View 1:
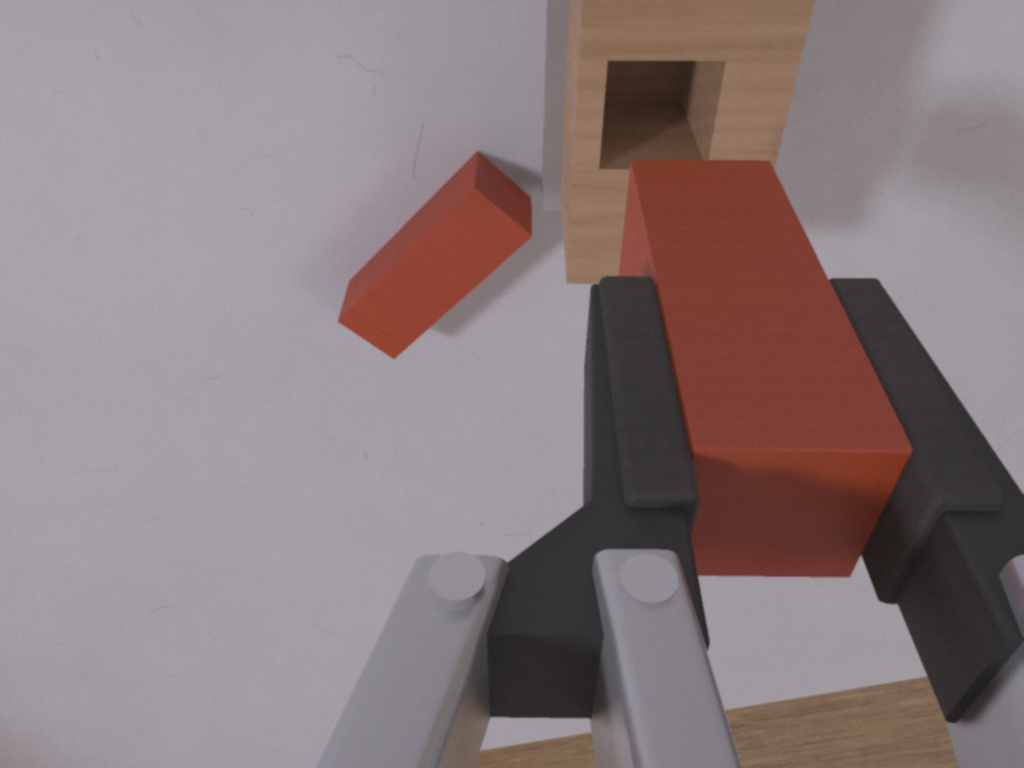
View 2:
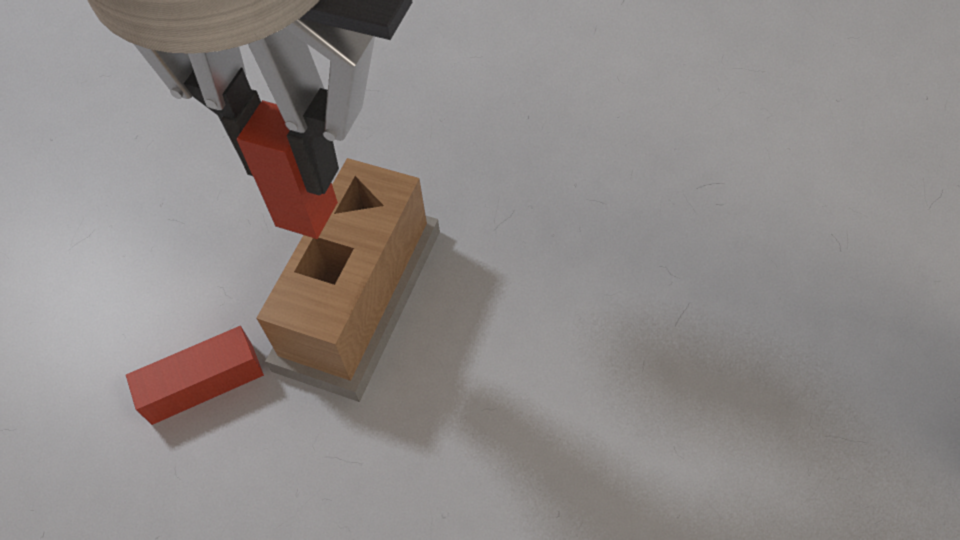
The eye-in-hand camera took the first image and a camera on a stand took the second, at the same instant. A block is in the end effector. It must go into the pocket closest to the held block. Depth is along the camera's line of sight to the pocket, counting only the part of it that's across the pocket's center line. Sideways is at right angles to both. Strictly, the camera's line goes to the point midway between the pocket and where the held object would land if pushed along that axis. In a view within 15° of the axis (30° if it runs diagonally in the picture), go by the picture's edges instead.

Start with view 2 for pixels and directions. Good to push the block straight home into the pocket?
Yes. It's lined up and straight, so slide it straight in.
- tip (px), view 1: (689, 220)
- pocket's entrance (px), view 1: (659, 117)
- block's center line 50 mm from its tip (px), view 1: (758, 451)
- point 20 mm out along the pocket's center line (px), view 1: (673, 165)
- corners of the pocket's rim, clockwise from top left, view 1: (607, 60), (726, 60), (706, 170), (598, 169)
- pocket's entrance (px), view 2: (324, 260)
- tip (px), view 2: (306, 214)
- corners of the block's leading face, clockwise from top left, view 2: (296, 190), (338, 202), (317, 239), (275, 226)
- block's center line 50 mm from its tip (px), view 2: (279, 141)
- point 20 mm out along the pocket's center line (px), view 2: (315, 237)
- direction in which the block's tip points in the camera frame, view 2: [0.04, 0.52, 0.85]
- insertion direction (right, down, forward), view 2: [0.04, 0.52, 0.85]
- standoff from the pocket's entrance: 38 mm
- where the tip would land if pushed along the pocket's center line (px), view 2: (324, 260)
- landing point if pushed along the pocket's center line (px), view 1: (659, 118)
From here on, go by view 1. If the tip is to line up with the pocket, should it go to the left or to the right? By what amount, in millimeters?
0 mm
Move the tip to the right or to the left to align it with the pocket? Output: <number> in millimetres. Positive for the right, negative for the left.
0
